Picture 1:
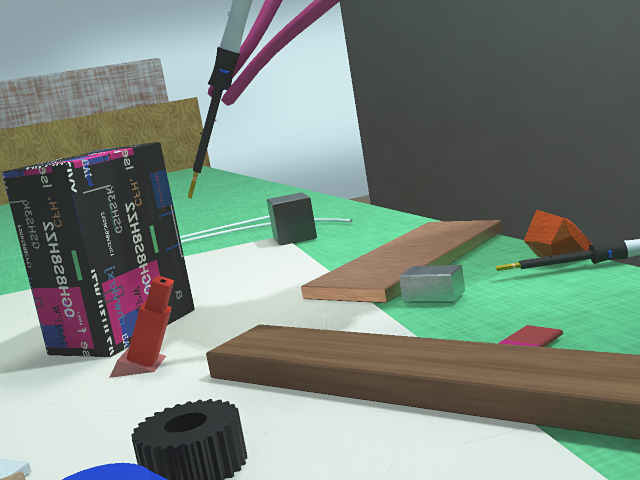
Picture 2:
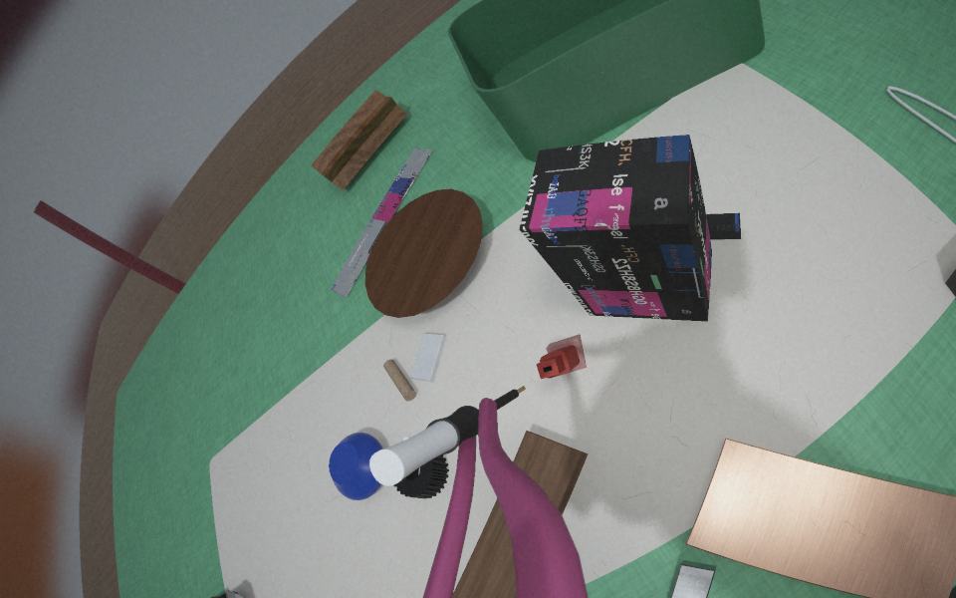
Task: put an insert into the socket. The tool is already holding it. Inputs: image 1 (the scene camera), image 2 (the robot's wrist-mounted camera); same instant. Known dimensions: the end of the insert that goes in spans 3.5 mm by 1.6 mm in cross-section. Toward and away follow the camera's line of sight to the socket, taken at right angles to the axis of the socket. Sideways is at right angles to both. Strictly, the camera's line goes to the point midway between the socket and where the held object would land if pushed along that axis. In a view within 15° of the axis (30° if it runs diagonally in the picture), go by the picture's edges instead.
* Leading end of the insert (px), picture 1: [189, 197]
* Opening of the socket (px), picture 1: [163, 280]
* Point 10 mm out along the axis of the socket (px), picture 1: [169, 258]
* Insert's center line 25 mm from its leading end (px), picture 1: [205, 138]
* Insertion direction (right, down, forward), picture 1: [-0.29, 0.93, 0.23]
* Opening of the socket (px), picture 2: [547, 368]
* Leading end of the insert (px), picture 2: [521, 389]
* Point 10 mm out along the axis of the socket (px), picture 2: [541, 372]
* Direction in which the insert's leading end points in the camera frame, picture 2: [0.42, -0.02, 0.91]
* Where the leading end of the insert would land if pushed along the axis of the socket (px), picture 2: [548, 372]
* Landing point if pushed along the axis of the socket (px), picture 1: [166, 282]

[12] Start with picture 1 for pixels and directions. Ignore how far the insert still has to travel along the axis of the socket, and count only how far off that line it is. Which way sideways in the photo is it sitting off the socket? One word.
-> right

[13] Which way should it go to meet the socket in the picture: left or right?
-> Left

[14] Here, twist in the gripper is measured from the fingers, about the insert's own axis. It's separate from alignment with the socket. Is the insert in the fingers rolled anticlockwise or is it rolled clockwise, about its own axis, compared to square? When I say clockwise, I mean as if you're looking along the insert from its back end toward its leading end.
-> Clockwise

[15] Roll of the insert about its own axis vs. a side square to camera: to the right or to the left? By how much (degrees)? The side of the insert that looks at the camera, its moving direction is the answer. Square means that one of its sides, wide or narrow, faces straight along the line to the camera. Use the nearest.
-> Unclear from this view: probably between 6° left and 47° right. A closer look or another angle would help.

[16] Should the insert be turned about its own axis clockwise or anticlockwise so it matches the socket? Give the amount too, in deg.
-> Unclear from this view: somewhere between 22° clockwise and 10° anticlockwise. A closer look or another angle would help.
